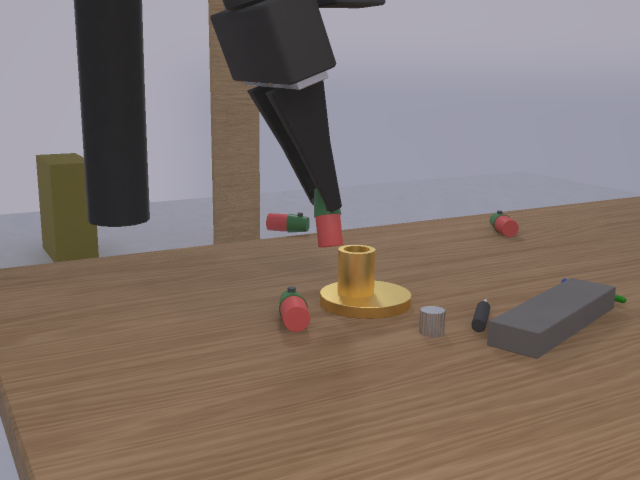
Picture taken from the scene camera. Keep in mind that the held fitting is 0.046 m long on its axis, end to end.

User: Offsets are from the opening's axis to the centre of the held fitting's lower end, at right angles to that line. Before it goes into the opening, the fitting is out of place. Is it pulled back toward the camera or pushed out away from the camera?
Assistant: Pulled back

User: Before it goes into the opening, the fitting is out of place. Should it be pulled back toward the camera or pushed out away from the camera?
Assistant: Pushed out

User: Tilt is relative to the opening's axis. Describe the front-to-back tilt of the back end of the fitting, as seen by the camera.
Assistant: Leaning away from the camera

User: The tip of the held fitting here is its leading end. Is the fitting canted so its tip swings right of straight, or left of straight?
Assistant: Right

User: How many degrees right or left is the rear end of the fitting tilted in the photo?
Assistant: 7° left.

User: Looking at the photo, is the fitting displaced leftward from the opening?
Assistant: Yes

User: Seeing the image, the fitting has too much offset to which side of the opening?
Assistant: The left

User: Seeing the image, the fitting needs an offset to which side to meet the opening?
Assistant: The right
